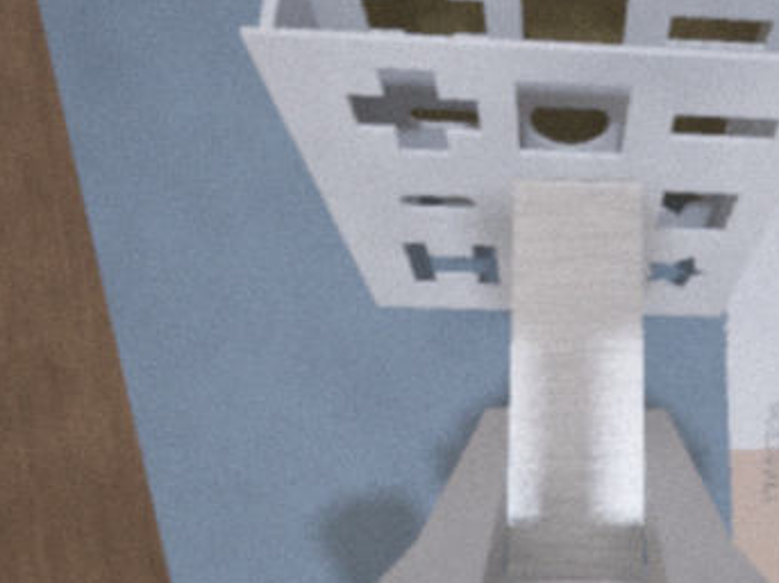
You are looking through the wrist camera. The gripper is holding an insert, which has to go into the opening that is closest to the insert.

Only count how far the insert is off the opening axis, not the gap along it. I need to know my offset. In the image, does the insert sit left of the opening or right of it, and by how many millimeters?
Right of it, 2 mm

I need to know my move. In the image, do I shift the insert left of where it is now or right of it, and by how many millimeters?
Left of it, 2 mm

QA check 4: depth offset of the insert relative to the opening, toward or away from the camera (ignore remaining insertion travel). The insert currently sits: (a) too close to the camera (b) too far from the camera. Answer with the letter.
a

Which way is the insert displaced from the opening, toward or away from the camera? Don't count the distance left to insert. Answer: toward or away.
toward

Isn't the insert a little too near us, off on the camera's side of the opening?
Yes

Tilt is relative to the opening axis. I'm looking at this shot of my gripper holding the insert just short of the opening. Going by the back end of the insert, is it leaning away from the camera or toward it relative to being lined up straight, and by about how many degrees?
Away from the camera, 10.1°

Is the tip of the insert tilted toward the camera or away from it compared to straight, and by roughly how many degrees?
Toward the camera, 10.1°

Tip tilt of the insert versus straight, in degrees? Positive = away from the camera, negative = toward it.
-10.1°
